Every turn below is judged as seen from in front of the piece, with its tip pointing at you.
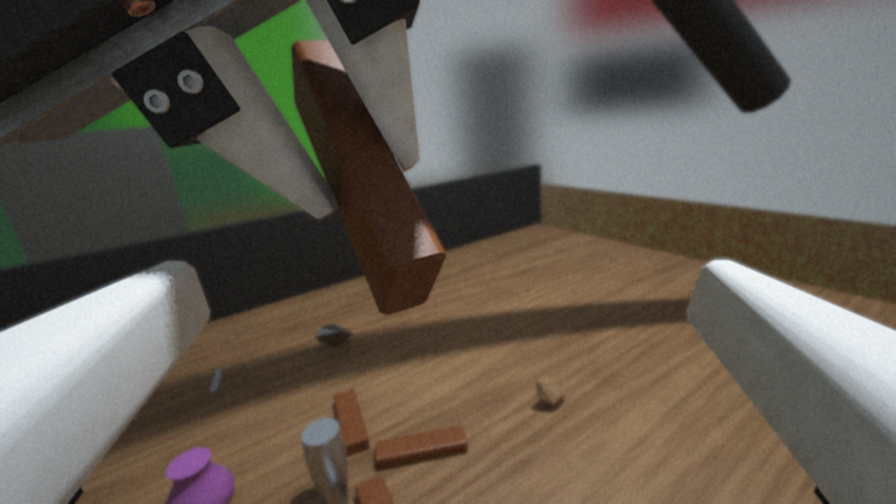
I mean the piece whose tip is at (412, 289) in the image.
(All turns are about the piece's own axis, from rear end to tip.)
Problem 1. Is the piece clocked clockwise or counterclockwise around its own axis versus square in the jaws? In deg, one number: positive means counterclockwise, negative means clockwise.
-31
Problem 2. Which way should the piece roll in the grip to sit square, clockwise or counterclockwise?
Counterclockwise
